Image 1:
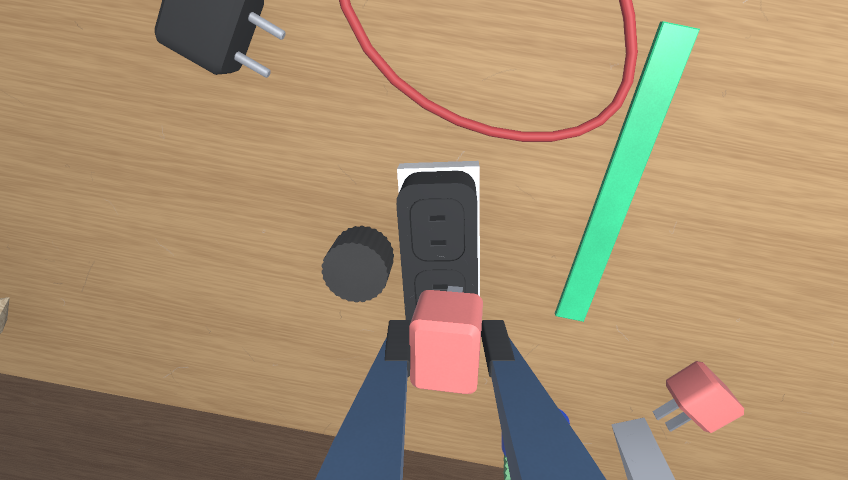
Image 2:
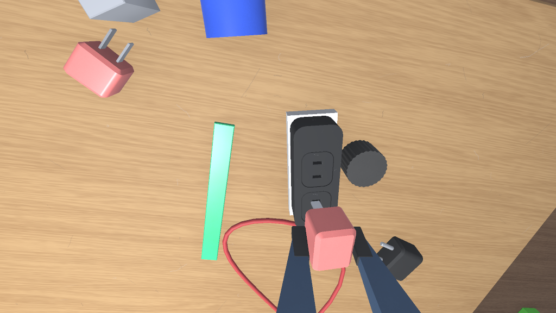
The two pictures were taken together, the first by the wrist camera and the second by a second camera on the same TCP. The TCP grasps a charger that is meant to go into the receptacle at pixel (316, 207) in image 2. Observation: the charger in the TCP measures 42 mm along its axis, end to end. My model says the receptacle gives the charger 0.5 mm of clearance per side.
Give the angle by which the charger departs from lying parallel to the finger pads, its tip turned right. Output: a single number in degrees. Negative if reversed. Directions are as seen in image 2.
-10
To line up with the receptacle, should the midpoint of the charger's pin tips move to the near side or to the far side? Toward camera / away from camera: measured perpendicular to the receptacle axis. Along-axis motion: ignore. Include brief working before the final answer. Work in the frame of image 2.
Image 2: tip at (314, 208), receptacle at (316, 207)
Image 1: tip at (455, 300), receptacle at (437, 230)
Let g be the gap along the axis, d the offset away from image 2's camera, and s the offset to the right in image 2
s ≈ -2.0 mm
In image 2 it looks 0.6 mm out along the axis: 0.63 g + 0.77 d + 0.01 s = 0.6
In image 1 it looks 29.1 mm out along the axis: 0.38 g - 0.84 d + 0.4 s = 29.1
Solving: g = 28.6 mm, d = -22.6 mm
=> Far side
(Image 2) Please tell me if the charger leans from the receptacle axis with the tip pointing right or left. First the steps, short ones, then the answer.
Tip at (314, 208)
30 mm back along its center line: (328, 238)
If it were straight, that would be at (323, 238)
The difference has a component of 4.1 px right
At about 1.6 px/mm, that's 4.1 / 1.6 = 2.6 mm
Its rear end leans asin(2.6 / 30) = 5° that way, so its tip points left
=> Left
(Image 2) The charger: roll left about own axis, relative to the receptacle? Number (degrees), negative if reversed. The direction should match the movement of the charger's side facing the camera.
-3
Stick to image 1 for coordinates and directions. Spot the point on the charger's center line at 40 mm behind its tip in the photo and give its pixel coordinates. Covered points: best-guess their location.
(443, 358)
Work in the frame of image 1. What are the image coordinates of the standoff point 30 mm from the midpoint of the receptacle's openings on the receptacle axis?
(434, 257)
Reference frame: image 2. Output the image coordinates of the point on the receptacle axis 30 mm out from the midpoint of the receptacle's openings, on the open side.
(324, 231)
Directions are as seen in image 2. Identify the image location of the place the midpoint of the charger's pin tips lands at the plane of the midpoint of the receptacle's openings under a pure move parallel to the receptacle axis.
(307, 187)
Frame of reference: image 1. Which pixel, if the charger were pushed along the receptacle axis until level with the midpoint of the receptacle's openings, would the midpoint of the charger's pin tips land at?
(455, 270)
